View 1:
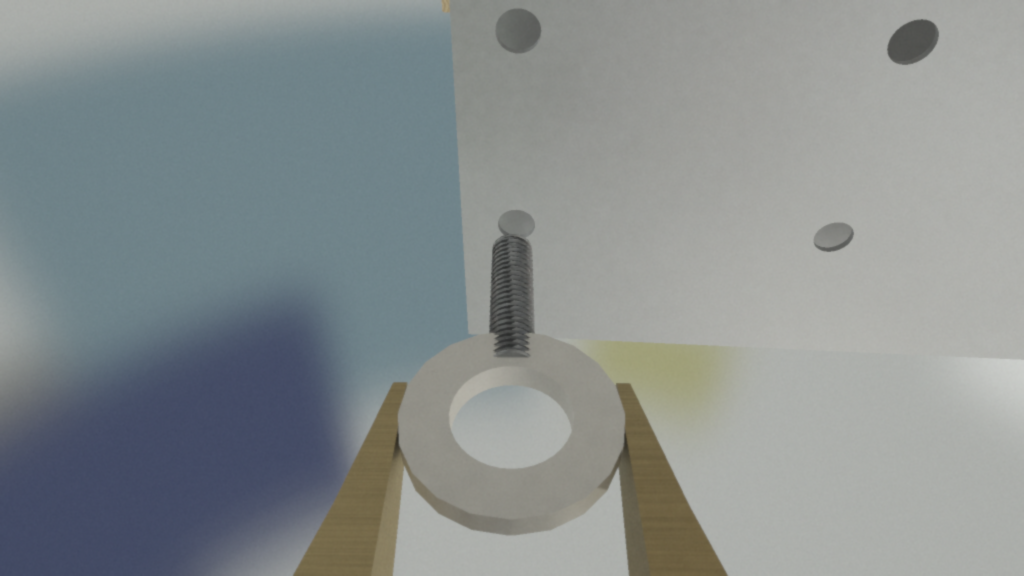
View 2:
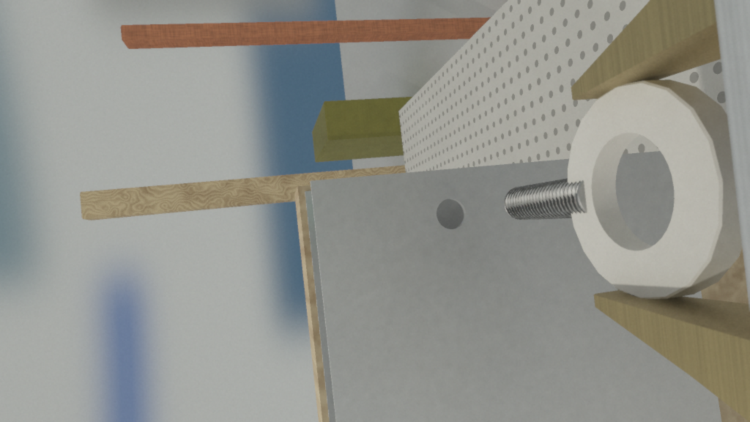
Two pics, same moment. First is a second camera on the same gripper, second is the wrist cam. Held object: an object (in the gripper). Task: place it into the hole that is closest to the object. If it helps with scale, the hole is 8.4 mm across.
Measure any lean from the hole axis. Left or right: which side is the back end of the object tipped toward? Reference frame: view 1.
Right
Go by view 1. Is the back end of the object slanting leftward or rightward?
It slants rightward.
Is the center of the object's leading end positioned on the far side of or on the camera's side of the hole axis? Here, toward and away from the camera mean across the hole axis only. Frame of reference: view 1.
Camera's side
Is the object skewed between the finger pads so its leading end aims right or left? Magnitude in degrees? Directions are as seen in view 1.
0 degrees
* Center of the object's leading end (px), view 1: [512, 248]
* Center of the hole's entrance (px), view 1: [516, 224]
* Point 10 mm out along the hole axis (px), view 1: [513, 253]
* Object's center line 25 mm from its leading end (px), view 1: [511, 344]
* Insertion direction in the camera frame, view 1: [0.06, -0.68, 0.73]
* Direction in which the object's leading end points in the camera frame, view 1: [0.00, -0.69, 0.73]
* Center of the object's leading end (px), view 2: [518, 203]
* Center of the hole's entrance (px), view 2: [451, 213]
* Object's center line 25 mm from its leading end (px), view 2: [581, 197]
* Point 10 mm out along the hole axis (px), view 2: [464, 210]
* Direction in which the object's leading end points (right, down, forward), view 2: [-0.20, 0.04, 0.98]
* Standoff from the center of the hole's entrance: 19.7 mm
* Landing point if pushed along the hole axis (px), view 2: [484, 211]
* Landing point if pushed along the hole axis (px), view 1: [517, 189]
